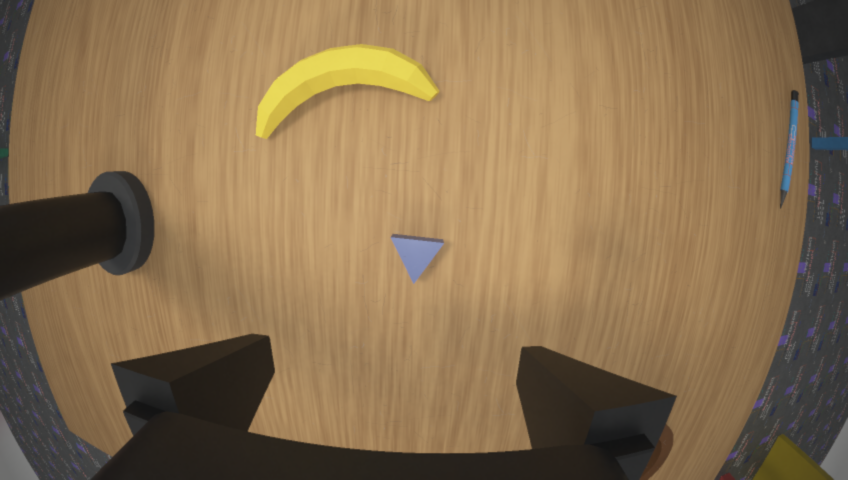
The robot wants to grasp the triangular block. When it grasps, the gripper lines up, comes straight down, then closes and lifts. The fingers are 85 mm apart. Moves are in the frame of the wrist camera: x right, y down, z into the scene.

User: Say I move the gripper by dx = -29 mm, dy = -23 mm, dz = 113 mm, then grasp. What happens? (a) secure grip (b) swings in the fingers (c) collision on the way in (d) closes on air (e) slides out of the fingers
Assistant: c

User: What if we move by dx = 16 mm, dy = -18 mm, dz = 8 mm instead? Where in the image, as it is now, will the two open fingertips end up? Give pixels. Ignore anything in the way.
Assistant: [318, 303] and [557, 308]

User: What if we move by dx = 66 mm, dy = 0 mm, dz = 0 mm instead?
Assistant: [464, 360] and [671, 346]

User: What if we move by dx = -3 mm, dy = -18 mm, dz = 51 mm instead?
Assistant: [307, 284] and [485, 291]

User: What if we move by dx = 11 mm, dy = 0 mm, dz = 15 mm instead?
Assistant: [314, 344] and [536, 349]

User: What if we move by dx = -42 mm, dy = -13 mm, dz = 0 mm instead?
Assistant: [179, 308] and [393, 329]

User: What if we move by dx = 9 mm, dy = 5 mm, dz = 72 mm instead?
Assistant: [343, 321] and [500, 326]

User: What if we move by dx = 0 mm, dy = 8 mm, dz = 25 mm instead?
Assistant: [298, 352] and [501, 361]

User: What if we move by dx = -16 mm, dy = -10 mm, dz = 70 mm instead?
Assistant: [296, 293] and [453, 300]
